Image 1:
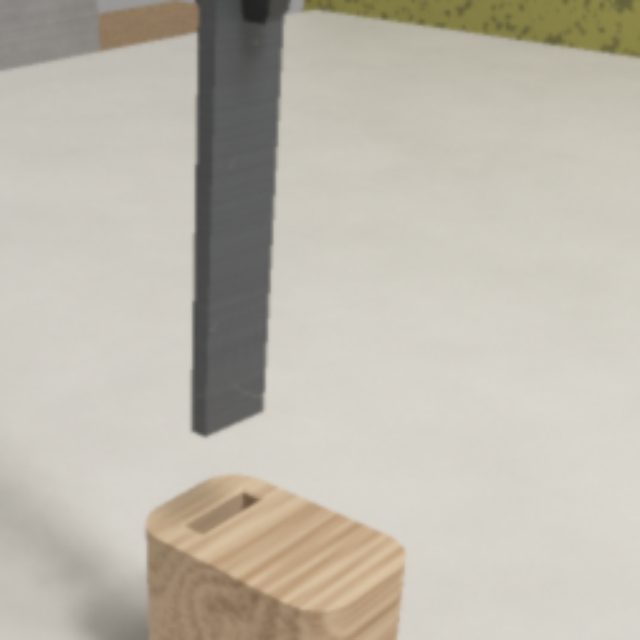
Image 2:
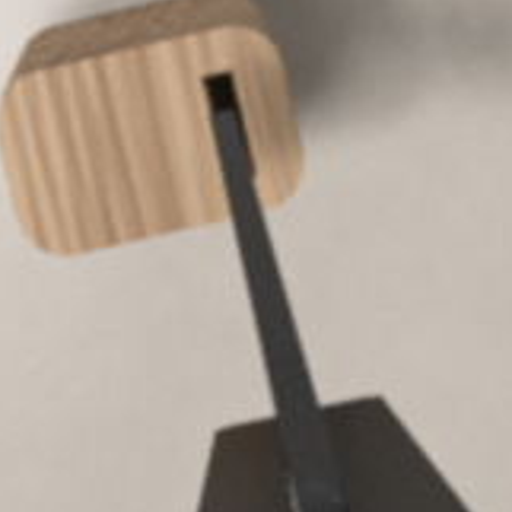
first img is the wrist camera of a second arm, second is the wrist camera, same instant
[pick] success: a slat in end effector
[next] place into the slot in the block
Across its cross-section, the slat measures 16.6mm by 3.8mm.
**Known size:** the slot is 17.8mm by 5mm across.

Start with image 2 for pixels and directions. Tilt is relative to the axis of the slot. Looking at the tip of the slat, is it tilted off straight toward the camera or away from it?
Toward
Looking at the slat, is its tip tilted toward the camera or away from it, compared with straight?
toward
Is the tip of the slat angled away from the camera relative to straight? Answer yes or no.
no
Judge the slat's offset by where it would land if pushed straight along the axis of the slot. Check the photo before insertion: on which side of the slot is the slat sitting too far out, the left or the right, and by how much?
The left, 1.0 mm
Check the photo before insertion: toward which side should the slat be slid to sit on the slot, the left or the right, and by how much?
The right, 1.0 mm
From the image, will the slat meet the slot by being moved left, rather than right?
No
